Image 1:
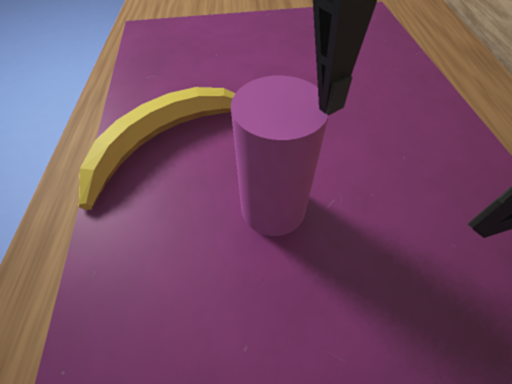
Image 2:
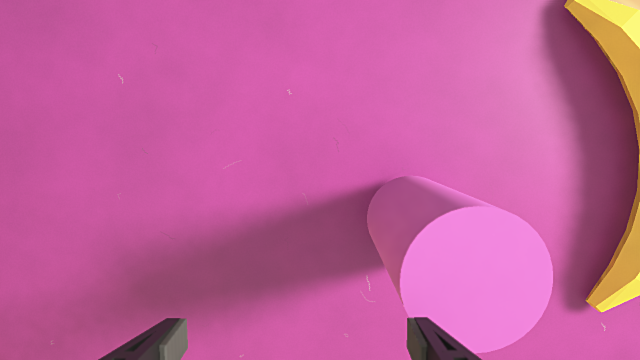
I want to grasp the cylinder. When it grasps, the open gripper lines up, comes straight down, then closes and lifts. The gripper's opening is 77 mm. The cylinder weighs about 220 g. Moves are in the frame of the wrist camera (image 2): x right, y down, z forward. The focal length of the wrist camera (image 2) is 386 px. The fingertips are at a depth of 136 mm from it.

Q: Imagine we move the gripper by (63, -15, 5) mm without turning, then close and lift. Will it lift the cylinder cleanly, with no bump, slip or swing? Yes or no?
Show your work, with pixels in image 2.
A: Open fingertips: (364, 284) and (575, 284)
Their height above the table: 101 mm
Way in: clear.
The fingers overlap it by 4 mm from their tips.
Width at the pads: 53 mm
Once gripped, the pads press on it head-on.
Weight: about 220 g
Center of mass: (433, 241), 3 mm horizontally from the middle of where it's gripped
The pads can hold that.
Answer: Yes
